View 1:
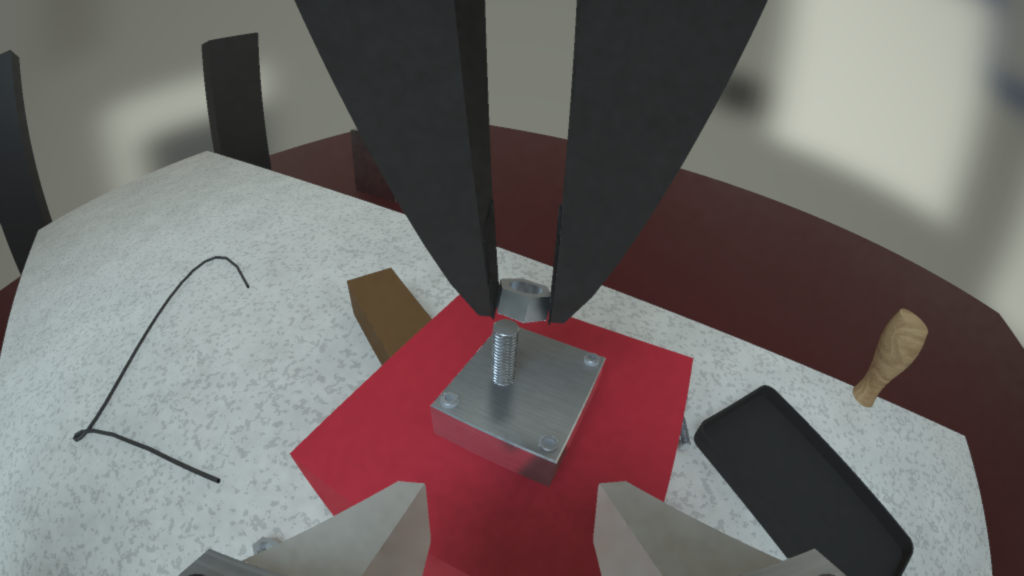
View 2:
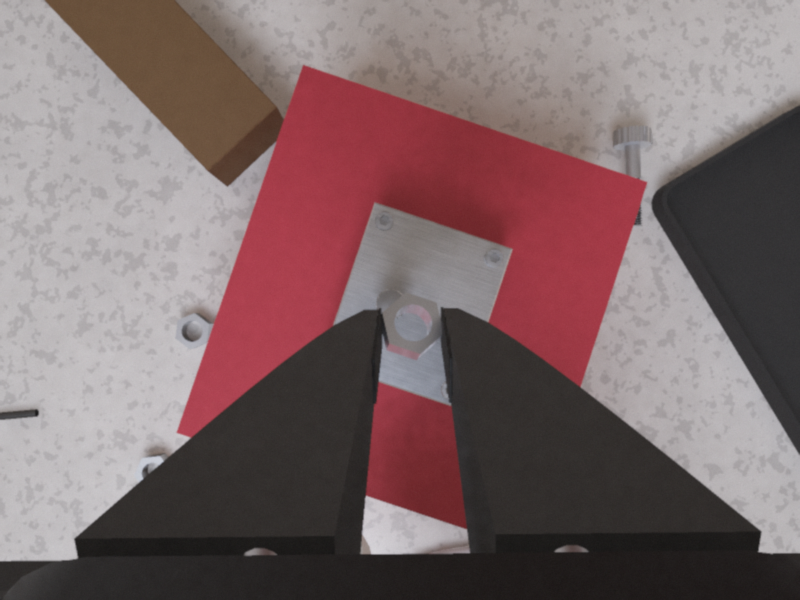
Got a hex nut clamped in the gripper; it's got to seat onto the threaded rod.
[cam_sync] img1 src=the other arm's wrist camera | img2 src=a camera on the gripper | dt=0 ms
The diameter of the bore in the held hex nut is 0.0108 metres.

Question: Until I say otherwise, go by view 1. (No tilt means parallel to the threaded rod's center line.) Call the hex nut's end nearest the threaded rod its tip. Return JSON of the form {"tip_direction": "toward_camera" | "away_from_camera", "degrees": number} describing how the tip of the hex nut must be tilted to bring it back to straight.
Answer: {"tip_direction": "away_from_camera", "degrees": 16}
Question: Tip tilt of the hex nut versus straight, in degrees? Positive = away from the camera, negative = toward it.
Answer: -16°
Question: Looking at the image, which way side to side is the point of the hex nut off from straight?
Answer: Left
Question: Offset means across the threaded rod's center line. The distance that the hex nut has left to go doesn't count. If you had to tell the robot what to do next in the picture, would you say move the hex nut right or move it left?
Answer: I'd say move it left.
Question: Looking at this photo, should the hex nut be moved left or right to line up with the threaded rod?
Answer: It should be moved left.
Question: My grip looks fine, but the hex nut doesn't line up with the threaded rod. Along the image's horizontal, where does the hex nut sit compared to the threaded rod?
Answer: To the right of it.
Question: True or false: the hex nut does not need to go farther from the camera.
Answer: False
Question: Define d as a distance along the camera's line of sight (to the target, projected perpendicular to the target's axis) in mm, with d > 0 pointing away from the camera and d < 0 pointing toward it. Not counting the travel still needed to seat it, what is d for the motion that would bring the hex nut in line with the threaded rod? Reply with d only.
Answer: 8
